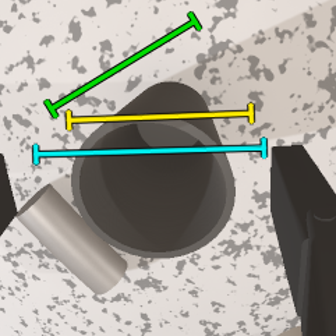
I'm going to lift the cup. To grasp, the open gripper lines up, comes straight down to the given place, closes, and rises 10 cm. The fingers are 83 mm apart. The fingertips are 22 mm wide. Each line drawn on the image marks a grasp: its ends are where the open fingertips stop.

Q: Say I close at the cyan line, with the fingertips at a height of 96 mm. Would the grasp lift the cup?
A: No
